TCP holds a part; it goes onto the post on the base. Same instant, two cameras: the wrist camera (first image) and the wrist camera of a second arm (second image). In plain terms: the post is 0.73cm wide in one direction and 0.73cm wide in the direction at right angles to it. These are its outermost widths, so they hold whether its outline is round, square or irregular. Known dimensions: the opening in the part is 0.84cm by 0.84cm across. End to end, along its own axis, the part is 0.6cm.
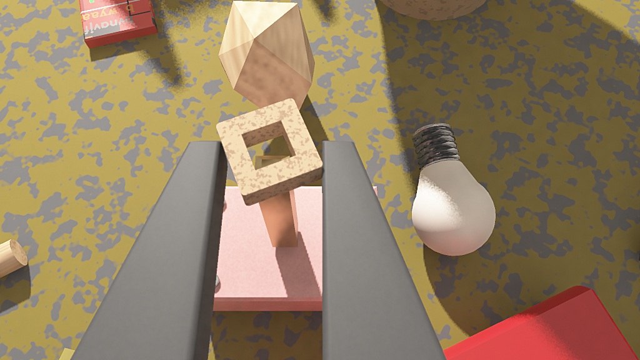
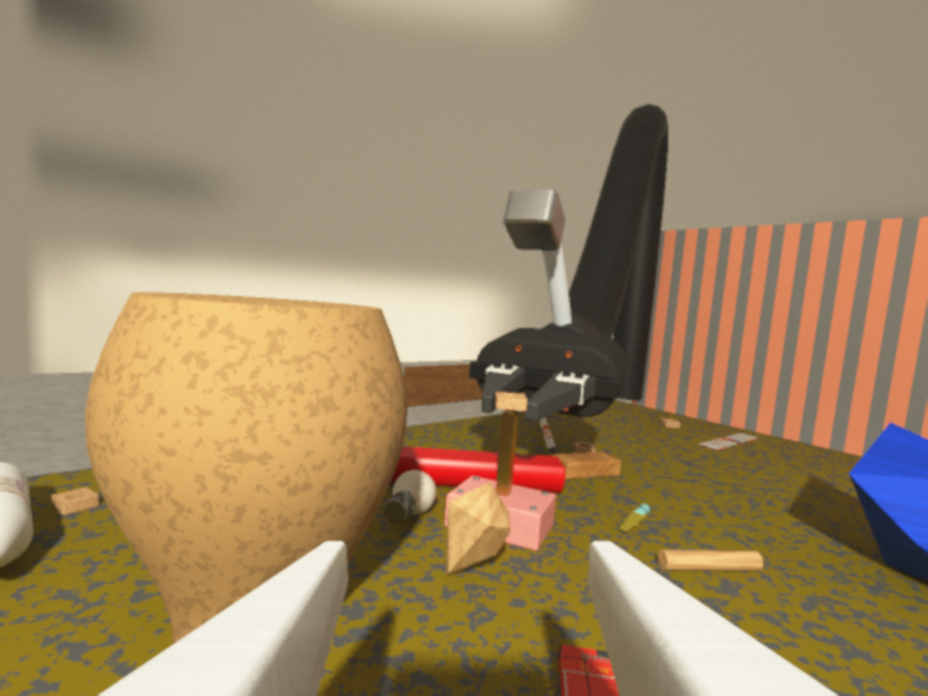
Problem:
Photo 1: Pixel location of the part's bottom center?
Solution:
[271, 158]
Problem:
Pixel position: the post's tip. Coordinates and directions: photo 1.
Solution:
[271, 168]
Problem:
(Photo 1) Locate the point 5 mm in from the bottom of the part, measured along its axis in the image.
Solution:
[269, 147]
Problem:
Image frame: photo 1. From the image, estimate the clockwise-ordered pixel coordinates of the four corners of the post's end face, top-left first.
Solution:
[261, 159], [281, 159], [280, 177], [260, 177]
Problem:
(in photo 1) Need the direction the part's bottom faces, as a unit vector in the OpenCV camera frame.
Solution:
[0.00, 0.39, 0.92]
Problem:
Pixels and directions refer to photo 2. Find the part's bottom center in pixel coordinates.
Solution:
[510, 406]
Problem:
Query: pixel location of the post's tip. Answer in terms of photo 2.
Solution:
[510, 409]
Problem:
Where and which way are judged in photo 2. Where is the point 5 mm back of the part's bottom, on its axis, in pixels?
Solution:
[510, 397]
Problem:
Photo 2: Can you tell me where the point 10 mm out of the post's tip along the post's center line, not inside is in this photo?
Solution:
[512, 392]
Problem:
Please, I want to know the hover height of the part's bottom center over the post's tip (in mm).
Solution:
2.0
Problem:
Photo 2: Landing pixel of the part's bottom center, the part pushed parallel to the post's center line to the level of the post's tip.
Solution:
[509, 410]
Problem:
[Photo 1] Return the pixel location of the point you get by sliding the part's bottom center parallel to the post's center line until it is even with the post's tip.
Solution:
[272, 162]
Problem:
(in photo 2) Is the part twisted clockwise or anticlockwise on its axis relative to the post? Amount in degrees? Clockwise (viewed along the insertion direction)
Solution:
22° anticlockwise
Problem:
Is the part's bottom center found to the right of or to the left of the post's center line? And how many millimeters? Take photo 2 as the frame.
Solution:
0.5 mm left
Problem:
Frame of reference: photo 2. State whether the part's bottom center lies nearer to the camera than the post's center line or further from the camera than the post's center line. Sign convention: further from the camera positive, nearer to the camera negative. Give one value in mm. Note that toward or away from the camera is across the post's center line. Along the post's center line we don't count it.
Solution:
-1.2
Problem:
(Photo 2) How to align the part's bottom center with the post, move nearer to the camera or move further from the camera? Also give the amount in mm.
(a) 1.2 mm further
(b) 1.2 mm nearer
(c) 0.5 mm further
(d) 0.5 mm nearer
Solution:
a
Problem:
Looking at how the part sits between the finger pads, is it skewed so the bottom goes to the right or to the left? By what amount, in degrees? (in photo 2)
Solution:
Hard to tell from this view: somewhere between 10° left and 22° right. I'd look again from closer, or from another side.
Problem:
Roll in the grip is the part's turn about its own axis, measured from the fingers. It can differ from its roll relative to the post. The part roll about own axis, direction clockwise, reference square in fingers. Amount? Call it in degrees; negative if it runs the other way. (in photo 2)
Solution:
-22
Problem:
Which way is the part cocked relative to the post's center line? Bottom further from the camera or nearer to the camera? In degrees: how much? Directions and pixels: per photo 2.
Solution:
0°
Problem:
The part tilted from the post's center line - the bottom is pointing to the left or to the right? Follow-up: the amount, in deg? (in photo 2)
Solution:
0°
